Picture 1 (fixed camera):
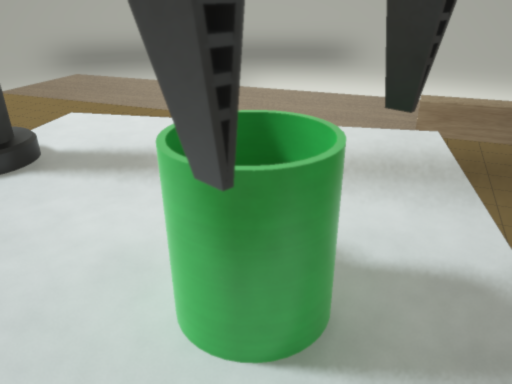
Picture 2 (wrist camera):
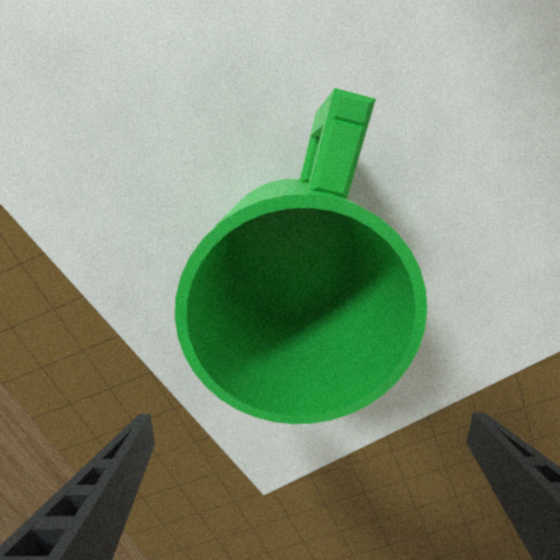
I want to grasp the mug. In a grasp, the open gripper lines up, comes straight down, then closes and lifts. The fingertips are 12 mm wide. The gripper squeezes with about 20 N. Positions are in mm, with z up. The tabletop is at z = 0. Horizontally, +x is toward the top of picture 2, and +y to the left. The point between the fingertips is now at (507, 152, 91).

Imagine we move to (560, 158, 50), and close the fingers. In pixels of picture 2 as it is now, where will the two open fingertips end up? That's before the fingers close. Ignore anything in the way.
(157, 236) and (421, 235)

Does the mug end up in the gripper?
Yes.

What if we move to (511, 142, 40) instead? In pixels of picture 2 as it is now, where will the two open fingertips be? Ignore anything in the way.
(214, 338) and (435, 337)

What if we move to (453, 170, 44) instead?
(163, 446) and (364, 445)
